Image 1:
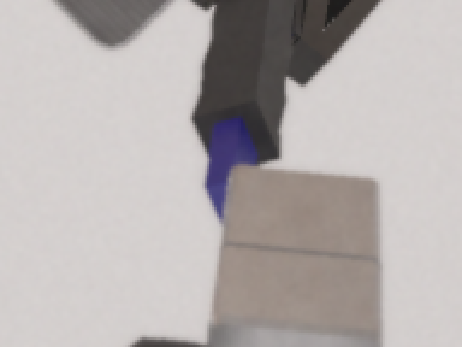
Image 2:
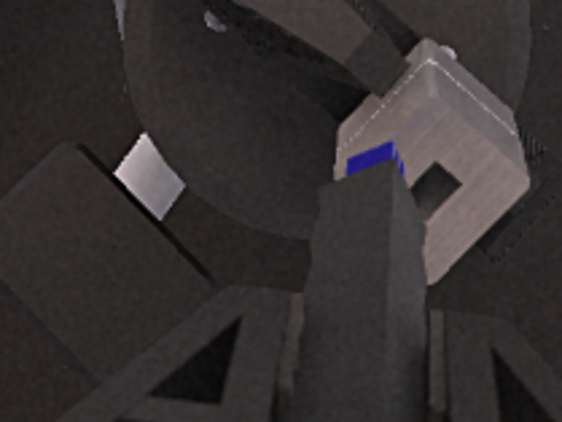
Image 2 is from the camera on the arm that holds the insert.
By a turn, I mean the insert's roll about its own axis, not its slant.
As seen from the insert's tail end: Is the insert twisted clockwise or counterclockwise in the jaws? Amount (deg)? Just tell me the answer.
30° counterclockwise
